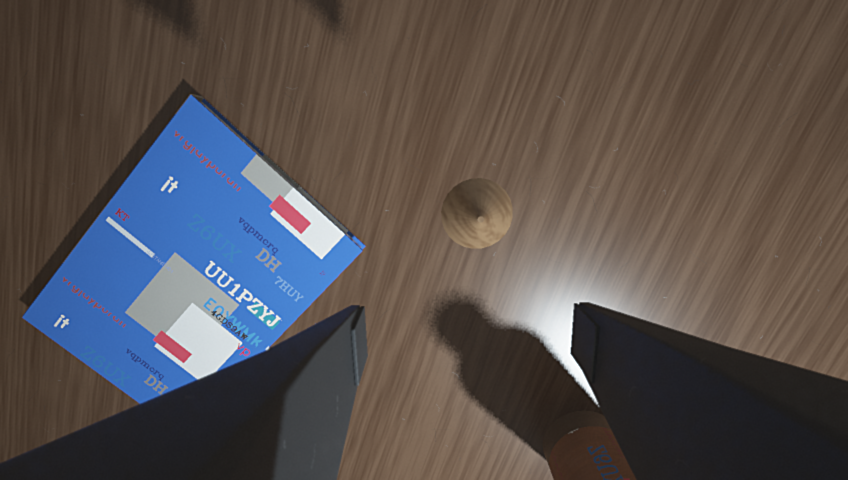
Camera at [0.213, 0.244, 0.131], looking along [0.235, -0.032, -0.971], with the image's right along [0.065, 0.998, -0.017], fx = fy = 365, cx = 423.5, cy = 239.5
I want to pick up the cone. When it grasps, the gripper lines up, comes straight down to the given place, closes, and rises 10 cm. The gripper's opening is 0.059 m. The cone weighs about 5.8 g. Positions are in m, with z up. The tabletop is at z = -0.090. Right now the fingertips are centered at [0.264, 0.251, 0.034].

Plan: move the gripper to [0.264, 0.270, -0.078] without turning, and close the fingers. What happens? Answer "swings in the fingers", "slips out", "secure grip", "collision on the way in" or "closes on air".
slips out

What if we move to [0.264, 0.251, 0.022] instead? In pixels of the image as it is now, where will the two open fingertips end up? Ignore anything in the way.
[372, 313] and [557, 310]

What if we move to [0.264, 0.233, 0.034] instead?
[303, 334] and [506, 331]

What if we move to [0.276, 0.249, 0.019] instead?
[371, 342] and [546, 340]

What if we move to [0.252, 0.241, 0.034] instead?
[324, 295] and [533, 292]

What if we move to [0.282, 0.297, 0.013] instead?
[510, 342] and [678, 340]

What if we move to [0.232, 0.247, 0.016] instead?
[353, 212] and [539, 209]

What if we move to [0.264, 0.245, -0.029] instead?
[375, 265] and [504, 263]
